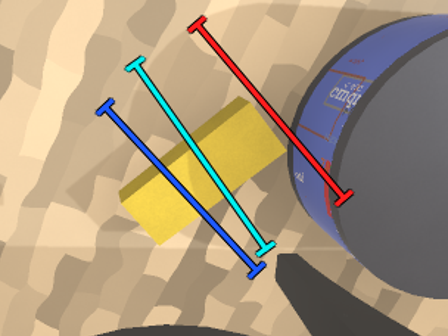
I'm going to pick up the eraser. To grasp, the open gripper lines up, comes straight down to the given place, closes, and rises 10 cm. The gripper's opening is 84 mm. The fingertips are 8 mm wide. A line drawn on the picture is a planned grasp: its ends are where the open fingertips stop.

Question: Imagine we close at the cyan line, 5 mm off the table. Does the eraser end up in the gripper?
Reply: Yes
